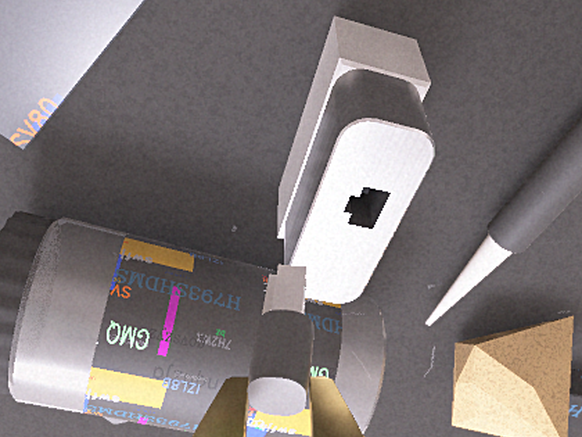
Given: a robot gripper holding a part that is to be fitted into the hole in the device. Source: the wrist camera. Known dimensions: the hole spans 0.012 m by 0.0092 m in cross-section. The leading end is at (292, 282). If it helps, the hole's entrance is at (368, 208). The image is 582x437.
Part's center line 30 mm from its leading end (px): (278, 384)
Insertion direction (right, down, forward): [0.01, -0.74, 0.67]
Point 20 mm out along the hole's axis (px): (376, 264)
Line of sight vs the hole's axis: 39 degrees
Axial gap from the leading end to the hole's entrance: 17.0 mm
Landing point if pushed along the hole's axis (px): (292, 235)
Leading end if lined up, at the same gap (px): (375, 255)
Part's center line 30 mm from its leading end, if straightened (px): (292, 387)
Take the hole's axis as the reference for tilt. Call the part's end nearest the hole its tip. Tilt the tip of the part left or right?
Left
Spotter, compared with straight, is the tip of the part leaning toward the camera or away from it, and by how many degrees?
Away from the camera, 2°
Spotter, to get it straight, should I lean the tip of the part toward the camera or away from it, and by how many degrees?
Toward the camera, 2°
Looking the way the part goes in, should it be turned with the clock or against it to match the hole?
With it
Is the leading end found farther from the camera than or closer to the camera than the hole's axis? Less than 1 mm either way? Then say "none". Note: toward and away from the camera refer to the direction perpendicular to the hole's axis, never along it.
Farther
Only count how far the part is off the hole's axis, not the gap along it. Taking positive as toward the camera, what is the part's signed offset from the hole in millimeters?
-6.8 mm
